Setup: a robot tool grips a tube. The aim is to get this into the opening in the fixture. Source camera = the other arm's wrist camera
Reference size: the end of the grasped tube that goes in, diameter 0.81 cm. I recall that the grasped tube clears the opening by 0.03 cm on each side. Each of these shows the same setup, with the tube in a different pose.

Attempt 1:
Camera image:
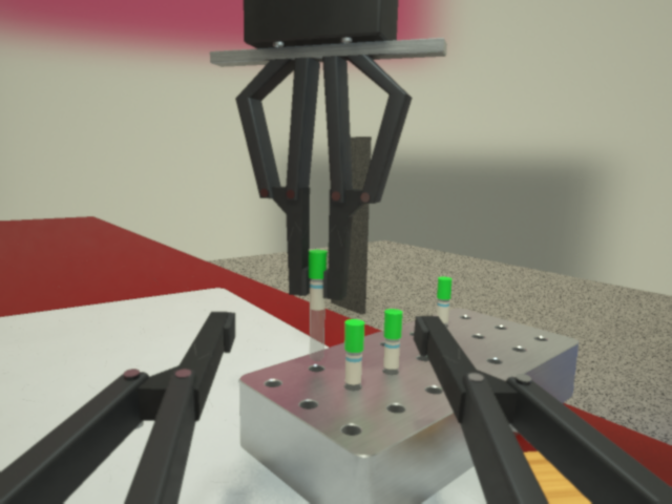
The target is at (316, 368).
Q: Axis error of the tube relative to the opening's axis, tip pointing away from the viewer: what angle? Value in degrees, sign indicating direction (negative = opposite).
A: 0

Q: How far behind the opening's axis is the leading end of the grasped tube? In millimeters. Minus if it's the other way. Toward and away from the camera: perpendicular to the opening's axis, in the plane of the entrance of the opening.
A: 0.0

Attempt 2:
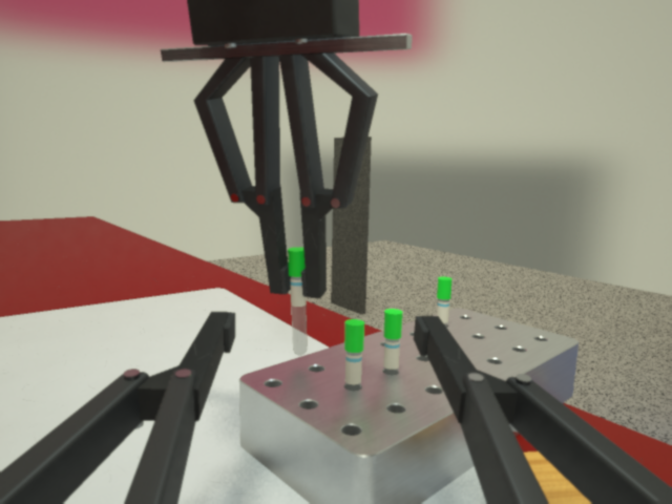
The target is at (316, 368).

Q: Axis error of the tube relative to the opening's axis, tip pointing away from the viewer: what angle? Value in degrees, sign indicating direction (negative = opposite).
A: 3

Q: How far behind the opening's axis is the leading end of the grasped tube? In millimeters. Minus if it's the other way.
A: 7.6

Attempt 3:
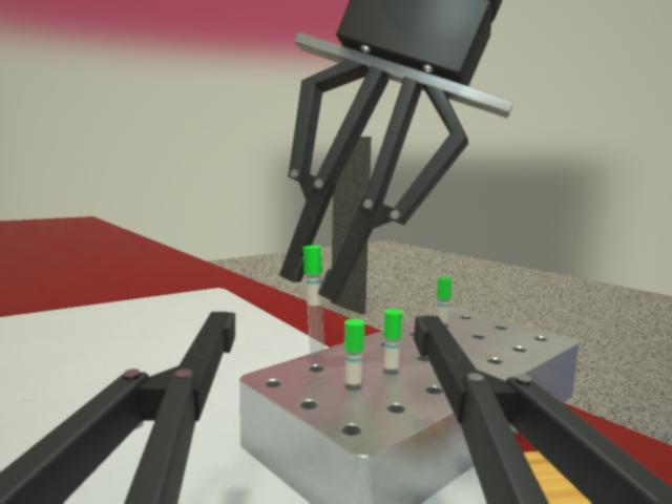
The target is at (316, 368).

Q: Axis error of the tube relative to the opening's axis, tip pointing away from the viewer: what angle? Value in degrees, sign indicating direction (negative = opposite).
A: -1

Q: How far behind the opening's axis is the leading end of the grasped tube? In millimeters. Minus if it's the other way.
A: 1.3

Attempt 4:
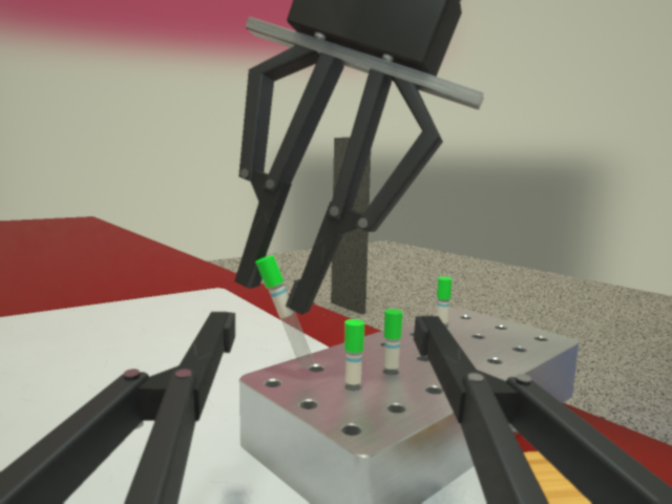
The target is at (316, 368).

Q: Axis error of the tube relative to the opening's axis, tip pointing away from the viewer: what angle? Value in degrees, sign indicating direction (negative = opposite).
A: -1

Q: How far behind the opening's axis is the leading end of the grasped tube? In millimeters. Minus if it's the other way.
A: -13.2

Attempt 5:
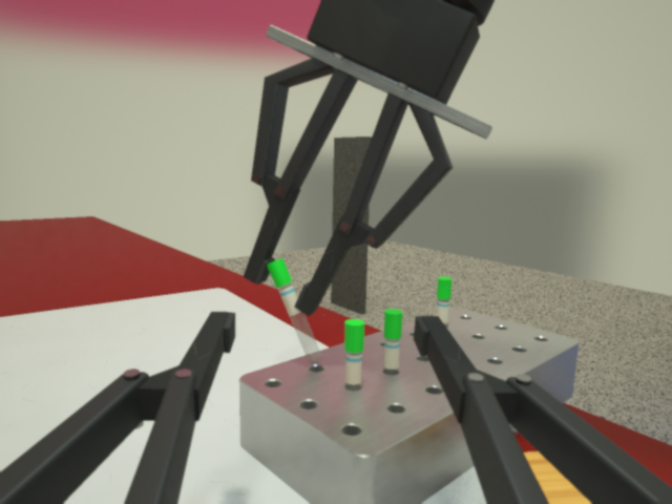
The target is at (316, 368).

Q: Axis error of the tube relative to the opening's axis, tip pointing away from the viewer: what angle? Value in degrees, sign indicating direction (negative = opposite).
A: -9

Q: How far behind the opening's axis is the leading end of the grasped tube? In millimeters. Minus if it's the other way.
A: 1.4

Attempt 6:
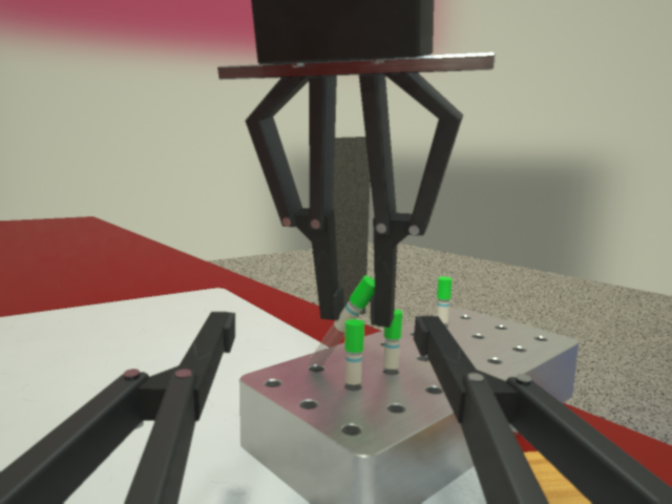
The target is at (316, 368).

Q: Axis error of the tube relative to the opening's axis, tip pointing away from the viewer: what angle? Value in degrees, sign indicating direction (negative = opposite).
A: 14

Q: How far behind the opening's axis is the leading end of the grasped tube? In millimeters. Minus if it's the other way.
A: -0.2

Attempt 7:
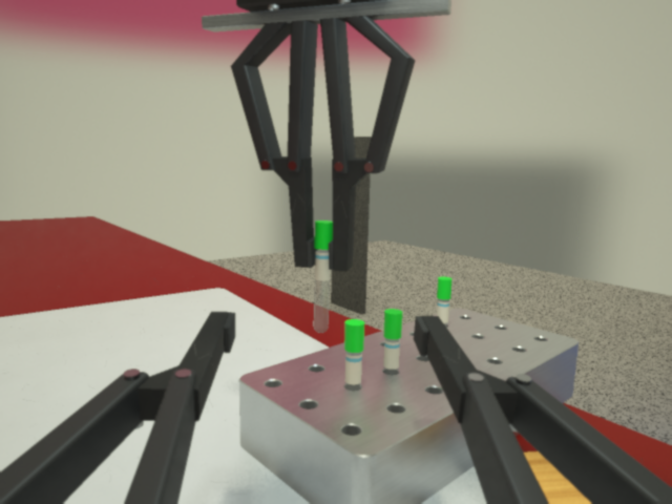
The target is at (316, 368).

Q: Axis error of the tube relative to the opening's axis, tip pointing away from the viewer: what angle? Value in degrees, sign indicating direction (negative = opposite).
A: 0

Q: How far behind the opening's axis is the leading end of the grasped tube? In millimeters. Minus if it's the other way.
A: 2.0

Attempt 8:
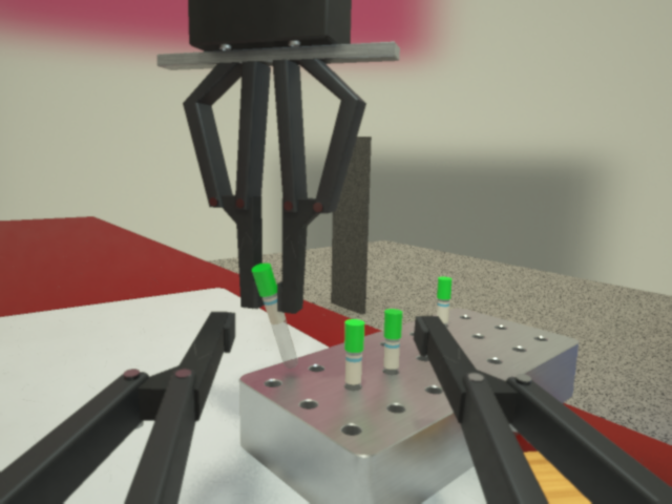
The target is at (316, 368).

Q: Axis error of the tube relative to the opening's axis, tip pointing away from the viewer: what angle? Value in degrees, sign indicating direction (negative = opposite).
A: 12

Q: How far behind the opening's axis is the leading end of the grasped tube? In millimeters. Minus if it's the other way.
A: -2.6
